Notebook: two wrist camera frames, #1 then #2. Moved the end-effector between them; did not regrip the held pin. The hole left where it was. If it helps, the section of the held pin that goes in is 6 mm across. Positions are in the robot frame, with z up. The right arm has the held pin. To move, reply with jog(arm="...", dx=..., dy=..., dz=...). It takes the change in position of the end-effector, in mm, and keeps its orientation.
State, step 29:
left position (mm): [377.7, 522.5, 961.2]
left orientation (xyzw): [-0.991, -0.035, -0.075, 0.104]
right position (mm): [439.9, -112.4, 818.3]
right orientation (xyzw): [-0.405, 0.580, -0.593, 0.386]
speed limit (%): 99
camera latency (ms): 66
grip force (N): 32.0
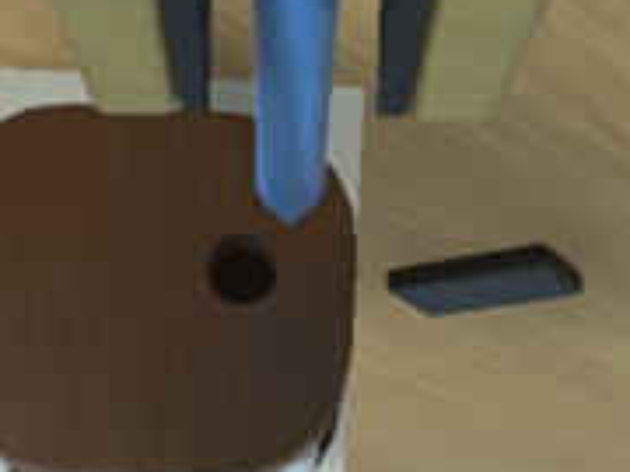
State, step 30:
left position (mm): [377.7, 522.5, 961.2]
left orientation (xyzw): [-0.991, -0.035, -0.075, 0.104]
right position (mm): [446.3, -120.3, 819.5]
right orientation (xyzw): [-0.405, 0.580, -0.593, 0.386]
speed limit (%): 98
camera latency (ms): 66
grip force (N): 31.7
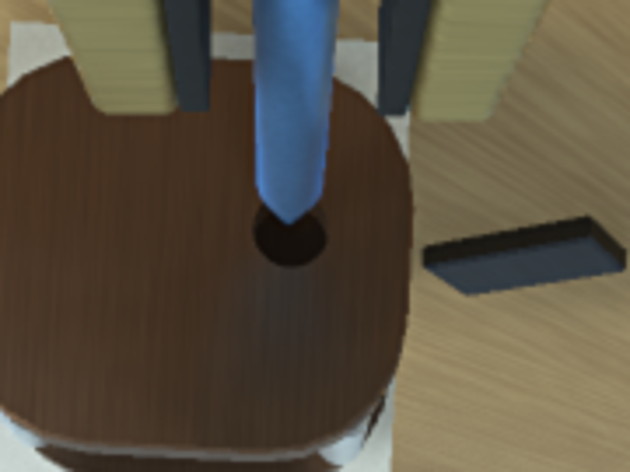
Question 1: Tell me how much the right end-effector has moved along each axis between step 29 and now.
[6.4, -7.9, 1.2]
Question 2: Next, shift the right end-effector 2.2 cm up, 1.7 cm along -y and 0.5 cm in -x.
jog(arm="right", dx=-5.0, dy=-17.0, dz=22.0)
